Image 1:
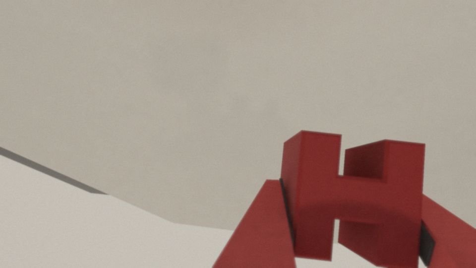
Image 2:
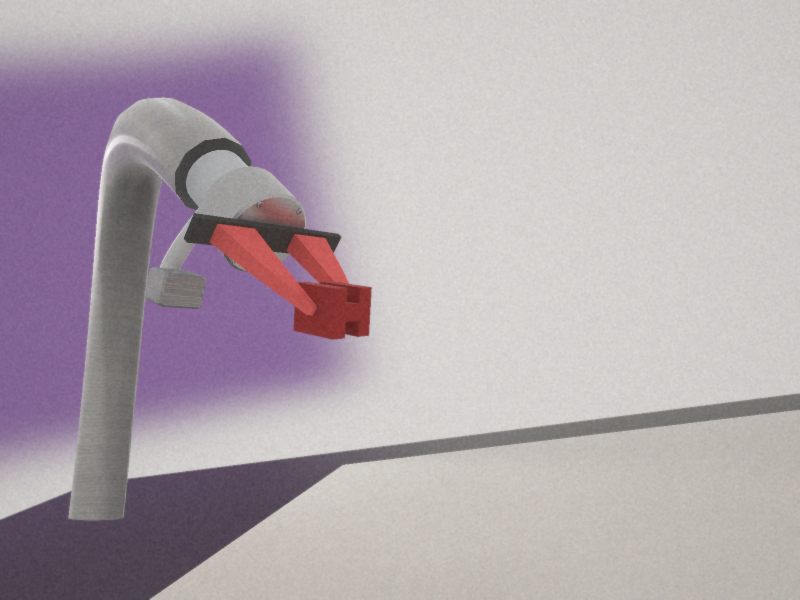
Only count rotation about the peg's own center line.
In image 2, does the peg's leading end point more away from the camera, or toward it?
toward
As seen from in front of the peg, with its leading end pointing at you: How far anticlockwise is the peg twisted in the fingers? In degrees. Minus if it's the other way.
+4
